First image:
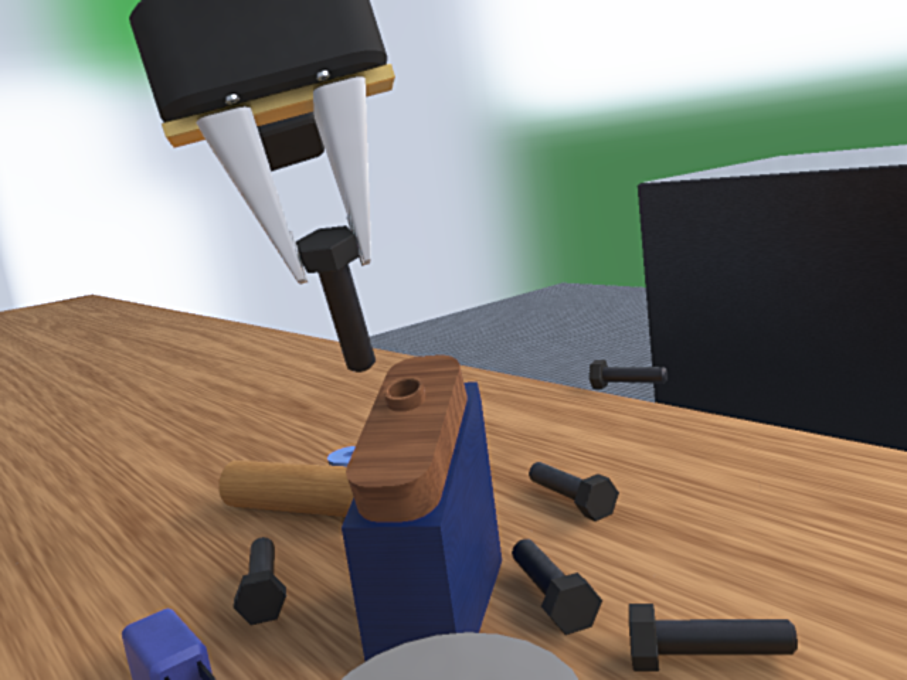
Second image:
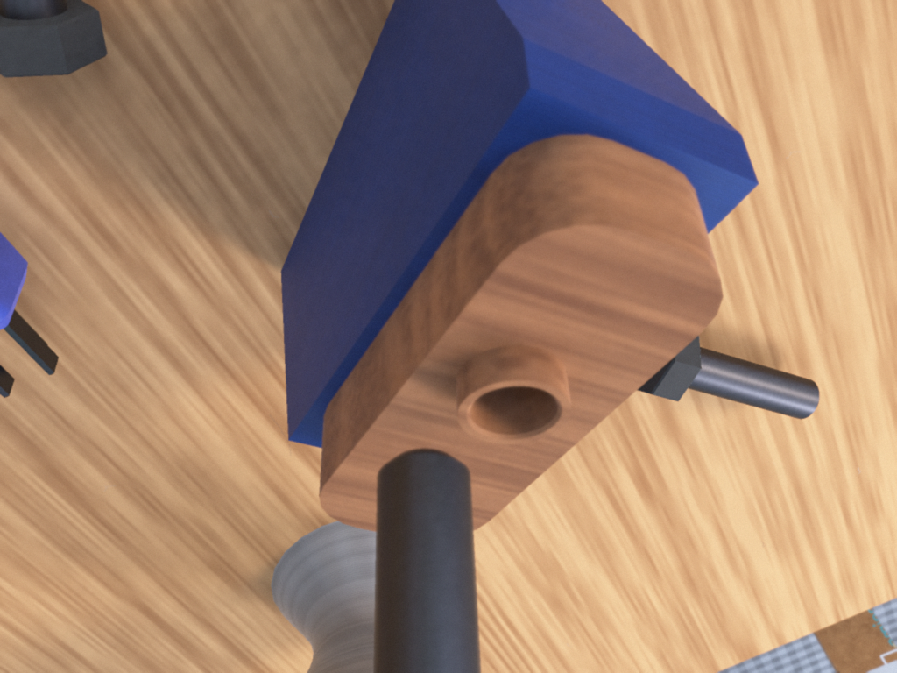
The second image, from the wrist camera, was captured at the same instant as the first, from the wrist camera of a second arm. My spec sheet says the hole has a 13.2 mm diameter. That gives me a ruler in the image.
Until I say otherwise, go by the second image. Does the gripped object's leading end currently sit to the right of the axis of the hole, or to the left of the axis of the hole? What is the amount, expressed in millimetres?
left, 13.3 mm

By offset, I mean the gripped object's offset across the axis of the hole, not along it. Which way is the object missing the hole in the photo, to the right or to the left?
It's missing it to the left.

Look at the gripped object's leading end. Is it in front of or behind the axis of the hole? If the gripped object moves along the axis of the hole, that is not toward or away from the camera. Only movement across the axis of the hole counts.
in front

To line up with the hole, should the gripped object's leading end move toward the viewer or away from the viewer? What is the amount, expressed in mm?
away, 6.9 mm

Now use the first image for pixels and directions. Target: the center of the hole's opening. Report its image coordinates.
[403, 387]

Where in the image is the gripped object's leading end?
[362, 366]

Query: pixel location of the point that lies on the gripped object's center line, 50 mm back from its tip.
[330, 259]

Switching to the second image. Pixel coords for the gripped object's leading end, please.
[423, 465]

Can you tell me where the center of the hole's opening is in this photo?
[514, 413]

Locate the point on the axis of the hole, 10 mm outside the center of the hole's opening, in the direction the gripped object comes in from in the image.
[519, 472]

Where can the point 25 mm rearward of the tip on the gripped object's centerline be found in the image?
[426, 647]

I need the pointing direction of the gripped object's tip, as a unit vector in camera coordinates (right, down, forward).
[-0.03, -0.78, 0.62]

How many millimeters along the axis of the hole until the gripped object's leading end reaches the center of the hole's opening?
12.1 mm

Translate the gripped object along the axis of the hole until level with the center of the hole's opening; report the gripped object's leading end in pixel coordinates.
[422, 392]

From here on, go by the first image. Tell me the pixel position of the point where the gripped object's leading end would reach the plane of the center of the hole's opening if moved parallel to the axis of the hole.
[369, 390]

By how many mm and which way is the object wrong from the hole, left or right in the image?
14.0 mm left

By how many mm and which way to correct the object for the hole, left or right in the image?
14.0 mm right

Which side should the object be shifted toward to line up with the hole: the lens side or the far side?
the lens side

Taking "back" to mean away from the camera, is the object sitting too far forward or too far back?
too far back
